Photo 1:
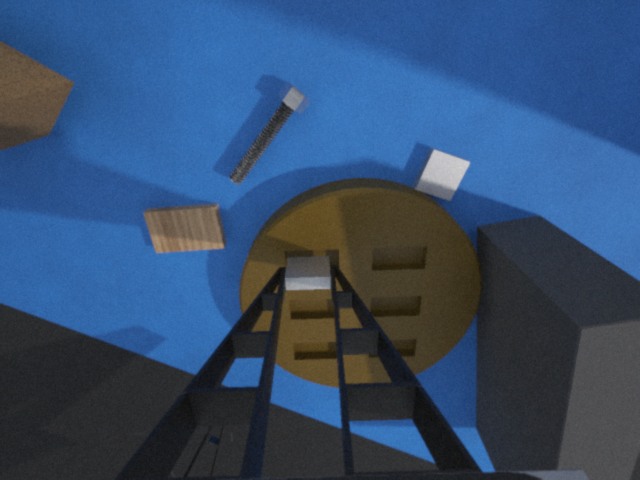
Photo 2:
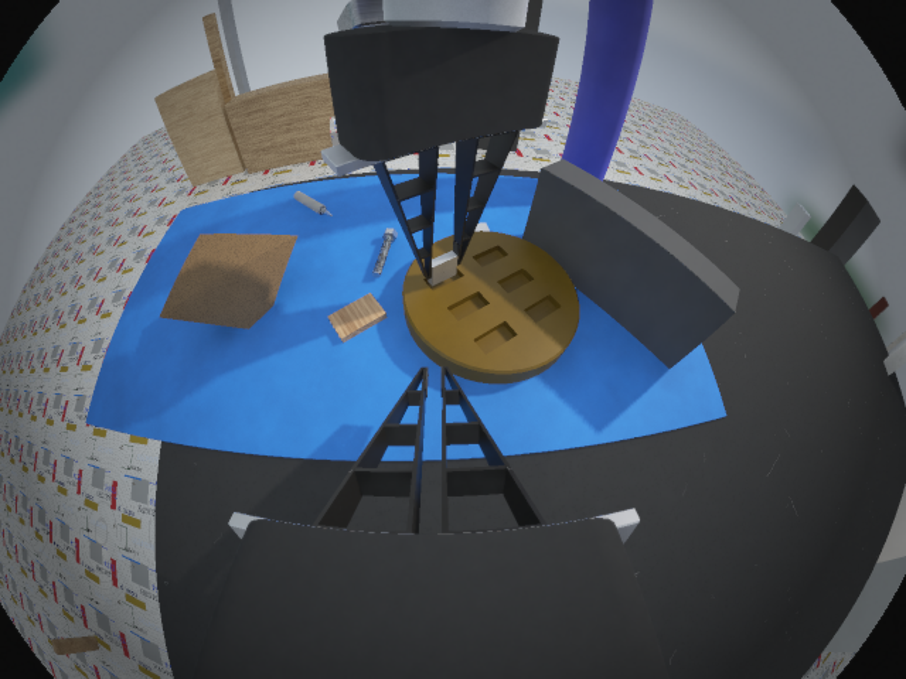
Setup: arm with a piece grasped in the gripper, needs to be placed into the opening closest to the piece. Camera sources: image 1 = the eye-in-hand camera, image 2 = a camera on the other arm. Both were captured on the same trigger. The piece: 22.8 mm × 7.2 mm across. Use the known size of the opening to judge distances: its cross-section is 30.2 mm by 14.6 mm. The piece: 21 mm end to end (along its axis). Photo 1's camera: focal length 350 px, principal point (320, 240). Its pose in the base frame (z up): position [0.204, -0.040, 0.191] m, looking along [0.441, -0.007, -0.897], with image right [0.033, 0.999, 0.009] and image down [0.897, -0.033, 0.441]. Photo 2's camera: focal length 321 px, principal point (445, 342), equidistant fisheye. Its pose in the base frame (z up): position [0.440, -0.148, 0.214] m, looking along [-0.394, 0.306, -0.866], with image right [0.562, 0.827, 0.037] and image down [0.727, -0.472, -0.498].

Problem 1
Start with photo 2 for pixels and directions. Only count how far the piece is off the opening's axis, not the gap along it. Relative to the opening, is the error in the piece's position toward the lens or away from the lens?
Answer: Toward the lens

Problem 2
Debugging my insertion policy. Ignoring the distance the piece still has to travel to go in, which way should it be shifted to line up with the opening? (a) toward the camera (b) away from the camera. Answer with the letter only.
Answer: b
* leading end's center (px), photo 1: (308, 262)
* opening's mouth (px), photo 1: (312, 261)
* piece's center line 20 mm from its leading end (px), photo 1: (308, 282)
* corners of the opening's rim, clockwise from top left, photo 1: (284, 251), (339, 249), (339, 271), (286, 273)
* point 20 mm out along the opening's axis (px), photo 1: (311, 281)
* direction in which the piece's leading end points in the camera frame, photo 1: [-0.01, -0.44, 0.90]
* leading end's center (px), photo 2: (441, 277)
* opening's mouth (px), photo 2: (443, 277)
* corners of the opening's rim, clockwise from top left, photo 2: (423, 279), (454, 264), (464, 275), (433, 291)
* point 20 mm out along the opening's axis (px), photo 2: (444, 260)
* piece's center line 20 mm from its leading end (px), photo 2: (442, 260)
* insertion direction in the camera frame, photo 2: [-0.04, 0.50, 0.87]
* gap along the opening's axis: 1.1 mm
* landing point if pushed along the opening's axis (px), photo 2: (441, 278)
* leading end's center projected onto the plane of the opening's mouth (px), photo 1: (308, 261)
